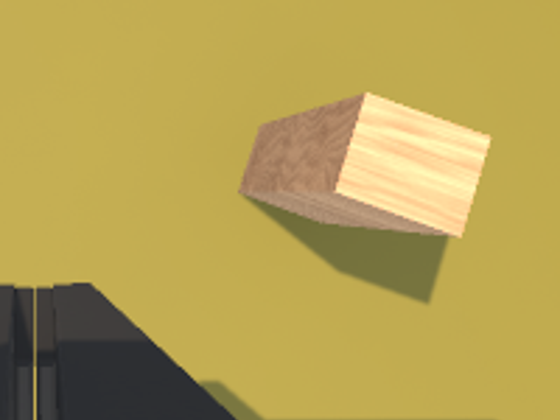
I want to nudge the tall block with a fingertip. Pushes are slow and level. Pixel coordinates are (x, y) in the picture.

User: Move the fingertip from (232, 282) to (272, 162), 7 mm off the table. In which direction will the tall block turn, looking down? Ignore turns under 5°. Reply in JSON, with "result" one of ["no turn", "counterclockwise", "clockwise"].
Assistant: {"result": "clockwise"}
